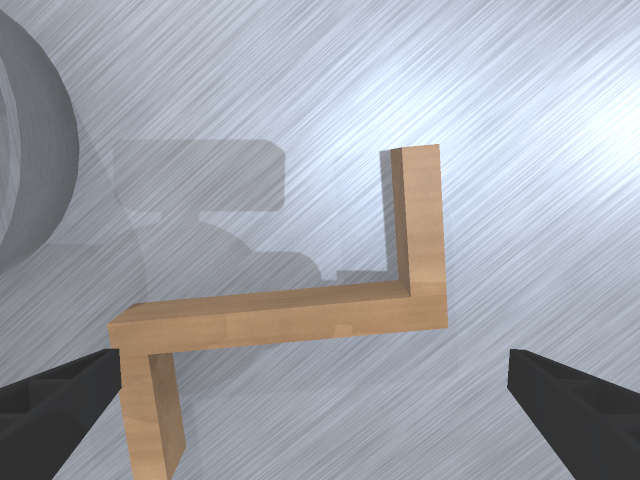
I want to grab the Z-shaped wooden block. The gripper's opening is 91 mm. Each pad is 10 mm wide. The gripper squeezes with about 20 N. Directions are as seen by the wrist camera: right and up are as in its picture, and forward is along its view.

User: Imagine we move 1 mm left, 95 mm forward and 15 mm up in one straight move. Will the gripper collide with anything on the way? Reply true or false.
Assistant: true

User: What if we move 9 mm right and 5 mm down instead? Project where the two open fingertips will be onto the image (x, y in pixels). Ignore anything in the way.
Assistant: [159, 390] and [547, 390]

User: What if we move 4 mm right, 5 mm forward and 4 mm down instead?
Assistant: [144, 378] and [516, 379]

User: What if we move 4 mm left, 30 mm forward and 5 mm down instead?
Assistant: [150, 357] and [456, 358]

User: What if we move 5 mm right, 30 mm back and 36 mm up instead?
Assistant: [75, 203] and [603, 205]

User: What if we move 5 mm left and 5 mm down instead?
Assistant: [99, 390] and [487, 390]

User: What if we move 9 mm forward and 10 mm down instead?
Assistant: [137, 399] and [495, 399]
